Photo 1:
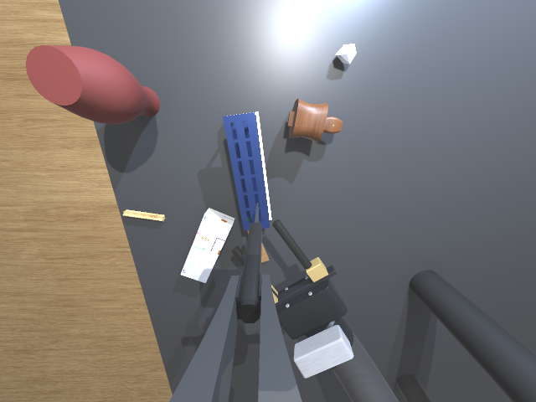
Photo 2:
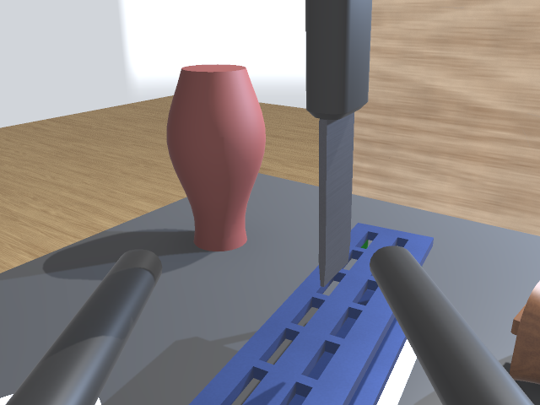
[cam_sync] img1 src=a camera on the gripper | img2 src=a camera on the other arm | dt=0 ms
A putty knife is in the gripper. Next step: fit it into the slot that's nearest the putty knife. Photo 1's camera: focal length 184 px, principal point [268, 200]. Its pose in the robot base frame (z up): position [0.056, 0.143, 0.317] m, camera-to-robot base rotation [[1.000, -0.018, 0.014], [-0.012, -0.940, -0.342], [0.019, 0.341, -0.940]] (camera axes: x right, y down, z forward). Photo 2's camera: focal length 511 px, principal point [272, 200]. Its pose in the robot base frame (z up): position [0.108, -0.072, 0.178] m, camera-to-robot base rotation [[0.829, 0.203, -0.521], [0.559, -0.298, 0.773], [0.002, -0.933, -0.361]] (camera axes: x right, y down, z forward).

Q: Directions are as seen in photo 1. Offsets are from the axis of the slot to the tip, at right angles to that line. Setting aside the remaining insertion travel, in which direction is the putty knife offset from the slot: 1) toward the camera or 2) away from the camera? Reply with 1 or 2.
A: 1

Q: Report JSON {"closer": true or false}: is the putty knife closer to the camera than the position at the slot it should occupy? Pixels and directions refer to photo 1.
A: {"closer": true}

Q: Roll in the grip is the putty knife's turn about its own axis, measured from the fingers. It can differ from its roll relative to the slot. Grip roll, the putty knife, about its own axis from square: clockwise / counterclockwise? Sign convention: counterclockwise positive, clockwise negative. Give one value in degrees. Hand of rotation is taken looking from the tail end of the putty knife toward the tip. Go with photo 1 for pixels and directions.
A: 0

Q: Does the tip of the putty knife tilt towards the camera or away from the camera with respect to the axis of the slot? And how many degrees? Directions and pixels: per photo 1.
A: 3° towards

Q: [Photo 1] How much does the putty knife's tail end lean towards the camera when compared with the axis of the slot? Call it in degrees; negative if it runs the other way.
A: -3

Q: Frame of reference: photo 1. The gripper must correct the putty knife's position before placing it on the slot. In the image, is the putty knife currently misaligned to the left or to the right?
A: To the right

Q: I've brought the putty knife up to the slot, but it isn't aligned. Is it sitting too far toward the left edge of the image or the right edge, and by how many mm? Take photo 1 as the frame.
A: The right edge, 2.5 mm

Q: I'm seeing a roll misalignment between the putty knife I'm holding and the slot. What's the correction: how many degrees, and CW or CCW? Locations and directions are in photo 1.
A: 5° CCW

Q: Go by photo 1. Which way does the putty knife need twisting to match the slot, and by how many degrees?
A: Counterclockwise, 5°
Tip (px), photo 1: [258, 208]
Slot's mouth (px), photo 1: [256, 200]
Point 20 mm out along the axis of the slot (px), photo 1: [256, 205]
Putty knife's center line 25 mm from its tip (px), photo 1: [257, 217]
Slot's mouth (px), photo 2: [321, 358]
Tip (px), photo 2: [334, 273]
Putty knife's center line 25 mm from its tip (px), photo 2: [336, 199]
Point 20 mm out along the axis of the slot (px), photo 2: [324, 307]
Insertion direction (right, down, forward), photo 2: [0.00, 0.93, 0.36]
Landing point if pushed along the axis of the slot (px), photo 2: [330, 360]
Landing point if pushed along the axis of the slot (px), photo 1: [258, 199]
